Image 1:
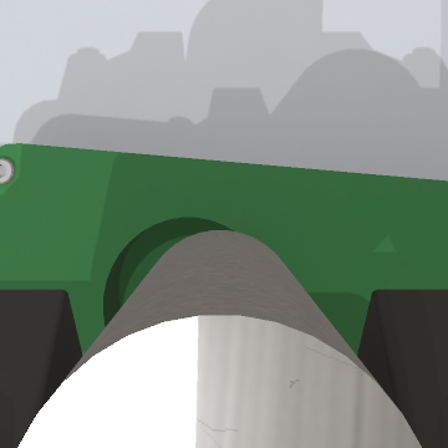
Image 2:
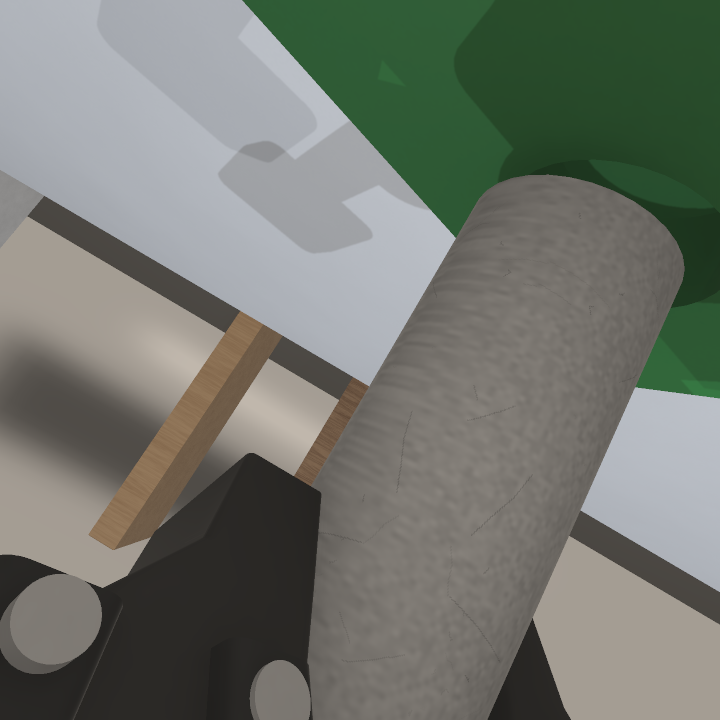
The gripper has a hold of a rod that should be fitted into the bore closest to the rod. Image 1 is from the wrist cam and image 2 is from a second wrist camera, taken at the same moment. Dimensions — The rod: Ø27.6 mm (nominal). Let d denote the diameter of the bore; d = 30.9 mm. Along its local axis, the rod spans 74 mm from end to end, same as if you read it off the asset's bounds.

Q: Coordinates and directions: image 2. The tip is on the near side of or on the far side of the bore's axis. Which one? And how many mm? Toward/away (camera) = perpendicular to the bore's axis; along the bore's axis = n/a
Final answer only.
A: 4.1 mm to the near side
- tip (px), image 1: (219, 312)
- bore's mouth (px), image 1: (187, 304)
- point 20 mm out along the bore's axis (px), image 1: (181, 328)
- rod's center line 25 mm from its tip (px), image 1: (219, 349)
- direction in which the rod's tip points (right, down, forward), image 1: [0.00, 0.16, 0.99]
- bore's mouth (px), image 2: (608, 243)
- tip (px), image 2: (568, 252)
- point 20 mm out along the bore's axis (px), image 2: (548, 362)
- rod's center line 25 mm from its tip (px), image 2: (484, 414)
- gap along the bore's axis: 6.2 mm
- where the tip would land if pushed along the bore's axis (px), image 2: (586, 216)
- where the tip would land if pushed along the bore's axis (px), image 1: (219, 305)
